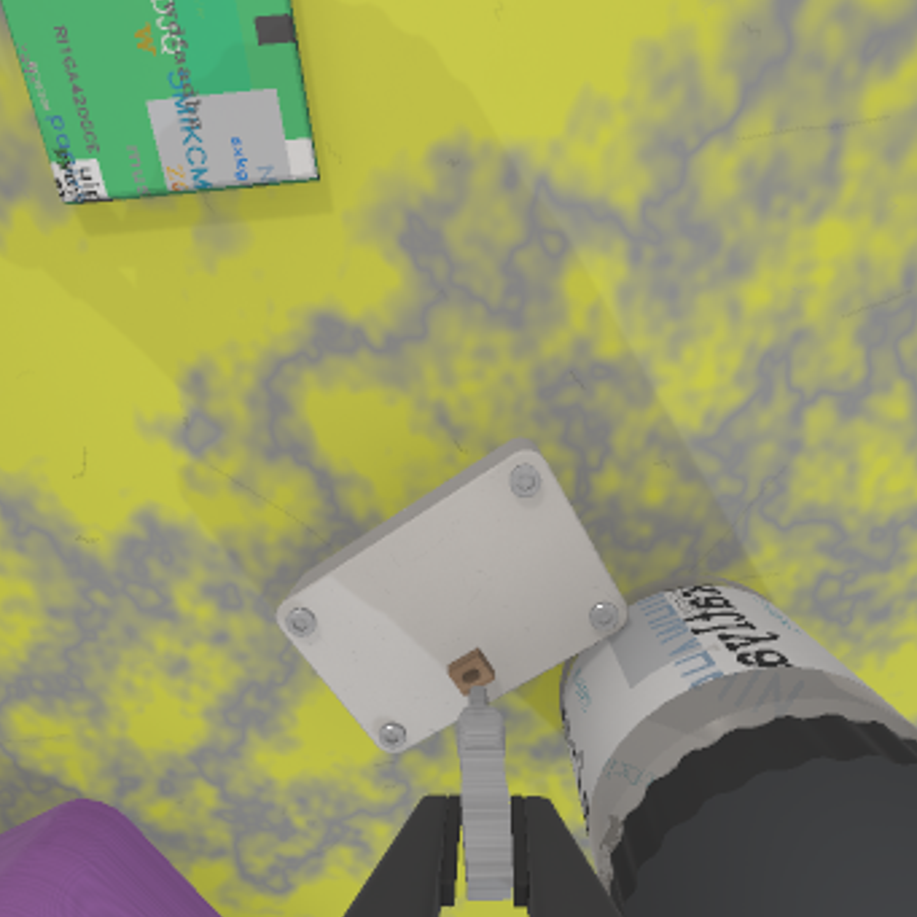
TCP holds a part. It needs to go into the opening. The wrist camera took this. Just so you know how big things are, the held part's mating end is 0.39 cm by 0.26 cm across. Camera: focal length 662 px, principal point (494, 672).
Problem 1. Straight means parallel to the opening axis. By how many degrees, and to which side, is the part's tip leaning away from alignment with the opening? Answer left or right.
2 degrees, left
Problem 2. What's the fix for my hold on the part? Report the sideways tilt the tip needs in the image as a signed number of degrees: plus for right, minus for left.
2°
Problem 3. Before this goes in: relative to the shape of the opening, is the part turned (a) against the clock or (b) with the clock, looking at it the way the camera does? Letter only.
b
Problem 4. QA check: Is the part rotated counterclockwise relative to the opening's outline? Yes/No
No
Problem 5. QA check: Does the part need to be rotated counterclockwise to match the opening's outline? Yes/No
Yes
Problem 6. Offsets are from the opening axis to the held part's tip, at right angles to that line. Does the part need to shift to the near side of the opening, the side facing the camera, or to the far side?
near
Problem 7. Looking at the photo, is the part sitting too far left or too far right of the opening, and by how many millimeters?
Too far right, 1.6 mm
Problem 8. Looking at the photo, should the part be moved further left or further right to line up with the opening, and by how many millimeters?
Further left, 1.6 mm
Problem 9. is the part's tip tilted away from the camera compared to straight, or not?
no
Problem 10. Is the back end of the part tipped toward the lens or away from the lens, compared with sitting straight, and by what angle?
Away from the lens, 3°
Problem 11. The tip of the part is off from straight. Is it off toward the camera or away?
toward
